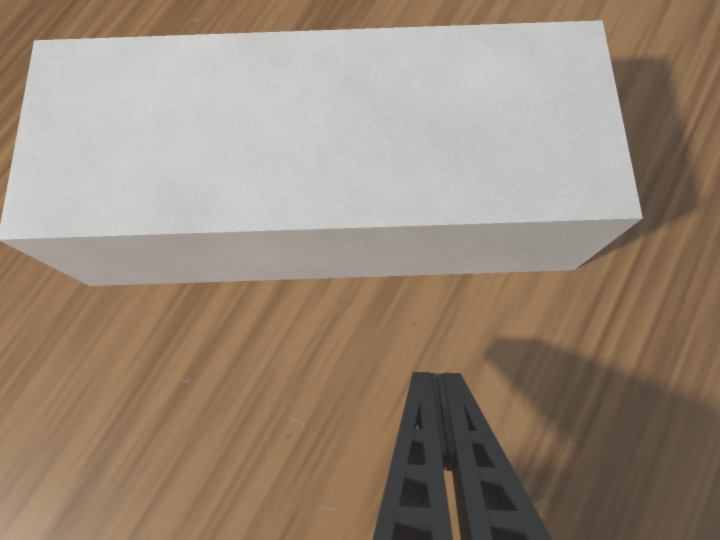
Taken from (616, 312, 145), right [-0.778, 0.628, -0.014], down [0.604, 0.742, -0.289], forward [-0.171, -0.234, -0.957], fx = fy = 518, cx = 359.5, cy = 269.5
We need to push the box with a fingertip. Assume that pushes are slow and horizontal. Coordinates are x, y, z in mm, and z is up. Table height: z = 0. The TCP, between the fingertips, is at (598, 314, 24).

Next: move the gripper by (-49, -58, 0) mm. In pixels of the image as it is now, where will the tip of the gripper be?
(430, 98)

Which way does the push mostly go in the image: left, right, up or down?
up

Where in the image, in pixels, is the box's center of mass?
(324, 164)

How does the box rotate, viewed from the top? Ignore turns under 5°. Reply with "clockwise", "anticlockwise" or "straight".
anticlockwise

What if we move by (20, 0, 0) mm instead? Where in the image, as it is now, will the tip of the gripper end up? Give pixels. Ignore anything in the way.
(367, 439)

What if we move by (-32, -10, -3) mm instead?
(502, 268)

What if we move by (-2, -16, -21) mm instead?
(393, 337)

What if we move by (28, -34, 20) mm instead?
(229, 329)

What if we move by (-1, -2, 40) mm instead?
(462, 344)
